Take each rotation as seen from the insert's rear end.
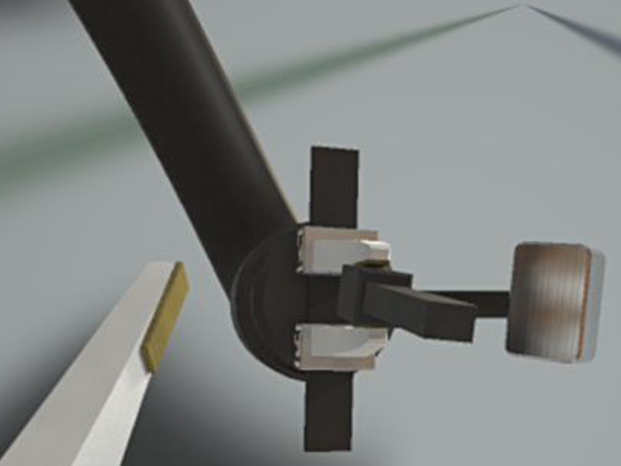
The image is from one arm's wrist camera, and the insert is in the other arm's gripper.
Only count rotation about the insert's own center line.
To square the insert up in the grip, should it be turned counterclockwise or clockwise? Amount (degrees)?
Clockwise, 4 degrees
